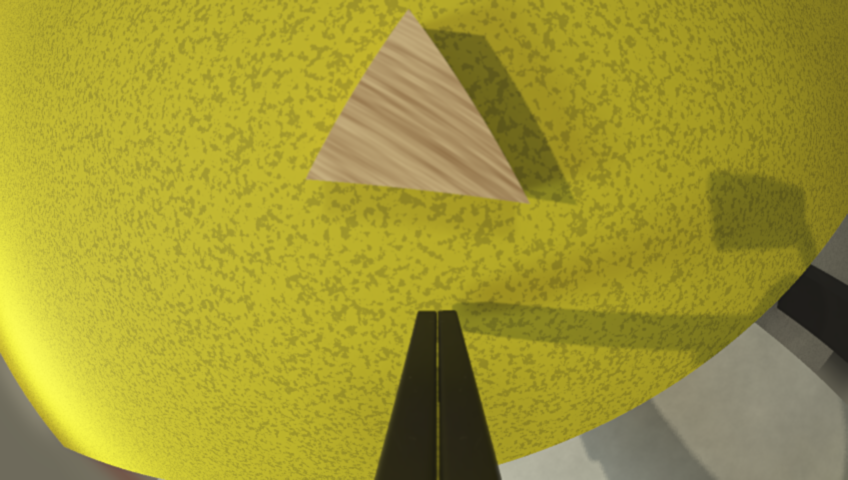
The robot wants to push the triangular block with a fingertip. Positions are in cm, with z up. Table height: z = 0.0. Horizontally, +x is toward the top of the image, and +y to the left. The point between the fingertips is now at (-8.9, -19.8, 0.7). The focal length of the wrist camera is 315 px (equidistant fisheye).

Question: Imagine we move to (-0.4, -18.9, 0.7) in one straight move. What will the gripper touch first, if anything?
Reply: The triangular block

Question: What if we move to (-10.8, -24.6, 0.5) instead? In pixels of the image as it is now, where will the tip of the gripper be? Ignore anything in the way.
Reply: (569, 358)
